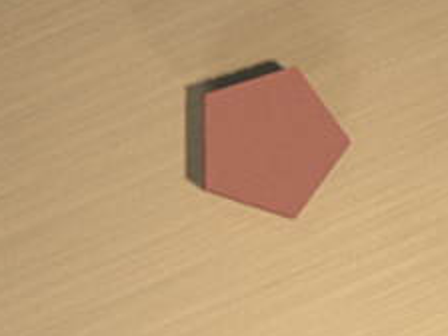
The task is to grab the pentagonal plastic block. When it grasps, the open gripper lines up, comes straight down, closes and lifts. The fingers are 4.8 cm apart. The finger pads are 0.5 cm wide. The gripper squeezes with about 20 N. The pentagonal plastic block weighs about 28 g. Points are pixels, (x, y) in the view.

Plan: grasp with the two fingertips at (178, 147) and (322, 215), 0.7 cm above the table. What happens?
It's held firmly, and lifts cleanly.
